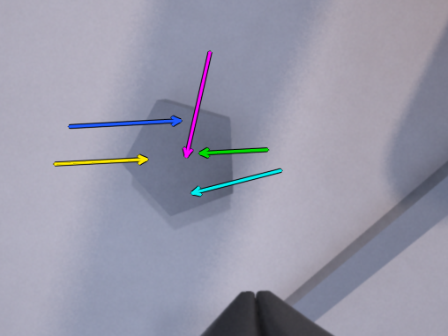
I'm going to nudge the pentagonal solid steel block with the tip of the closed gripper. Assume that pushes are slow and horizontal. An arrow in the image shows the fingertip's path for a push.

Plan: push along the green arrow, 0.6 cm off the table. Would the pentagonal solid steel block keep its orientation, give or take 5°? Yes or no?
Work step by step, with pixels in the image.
The push goes from [267, 149] to [200, 153].
In the image, it goes mostly left.
The center of mass is at [185, 156].
The push's line passes through the center of mass.
Pushing left, through the center of mass, slides it with almost no turn.
Answer: Yes
